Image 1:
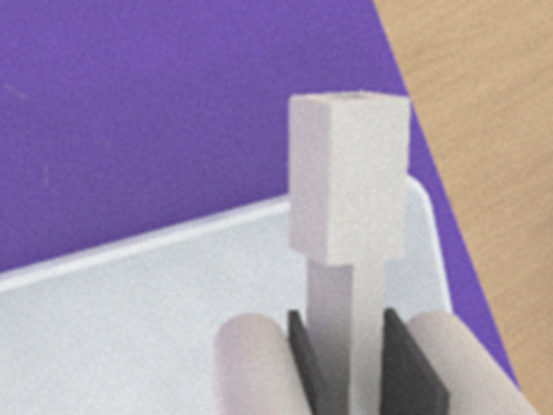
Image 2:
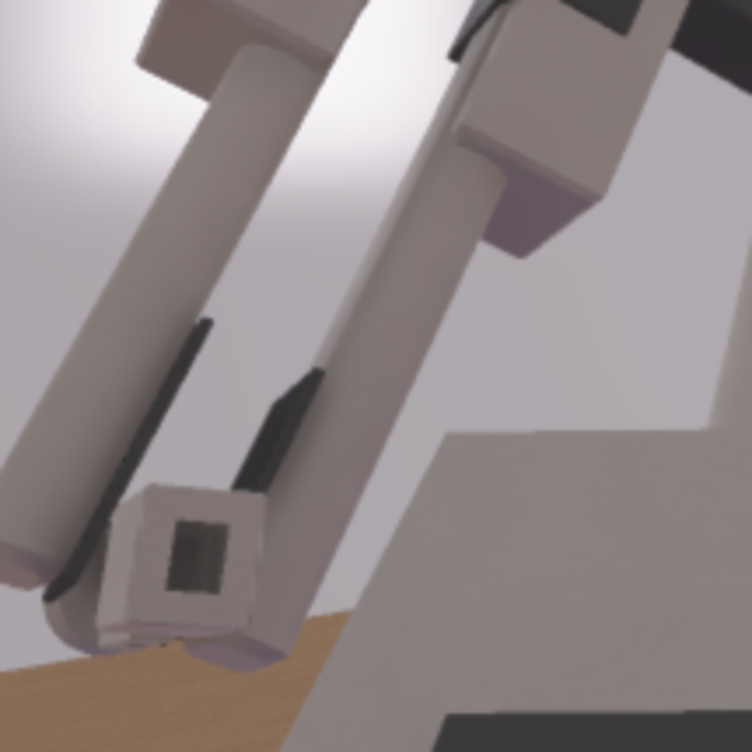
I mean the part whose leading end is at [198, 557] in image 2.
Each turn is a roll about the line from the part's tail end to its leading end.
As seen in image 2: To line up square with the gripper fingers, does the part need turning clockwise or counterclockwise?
Clockwise
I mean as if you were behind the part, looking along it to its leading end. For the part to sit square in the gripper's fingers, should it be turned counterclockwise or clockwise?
Counterclockwise
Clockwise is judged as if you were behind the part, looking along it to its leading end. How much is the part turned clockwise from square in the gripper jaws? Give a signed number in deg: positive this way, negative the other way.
18
